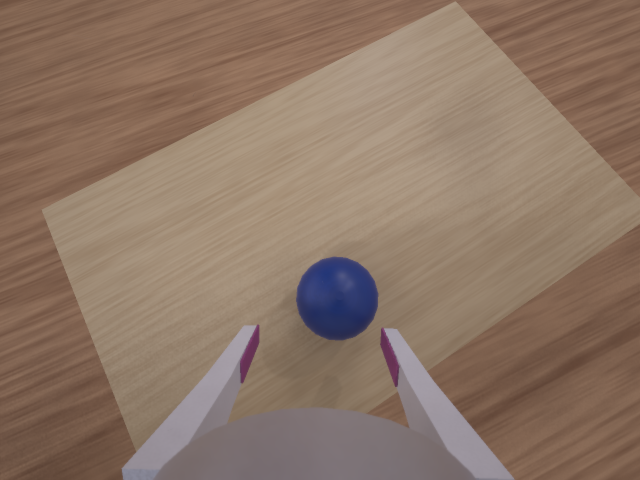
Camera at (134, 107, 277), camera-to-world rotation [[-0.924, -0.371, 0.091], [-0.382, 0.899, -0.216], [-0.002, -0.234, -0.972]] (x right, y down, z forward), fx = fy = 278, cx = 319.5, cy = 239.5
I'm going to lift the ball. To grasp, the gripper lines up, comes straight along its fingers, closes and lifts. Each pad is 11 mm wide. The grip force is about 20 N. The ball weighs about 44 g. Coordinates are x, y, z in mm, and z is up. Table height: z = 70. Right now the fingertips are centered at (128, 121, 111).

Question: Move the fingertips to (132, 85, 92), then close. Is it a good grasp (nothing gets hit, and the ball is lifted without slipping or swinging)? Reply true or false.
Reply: true

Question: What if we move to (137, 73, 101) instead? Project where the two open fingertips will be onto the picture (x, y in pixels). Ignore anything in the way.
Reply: (282, 254) and (390, 256)

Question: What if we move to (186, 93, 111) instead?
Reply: (194, 250) and (307, 252)
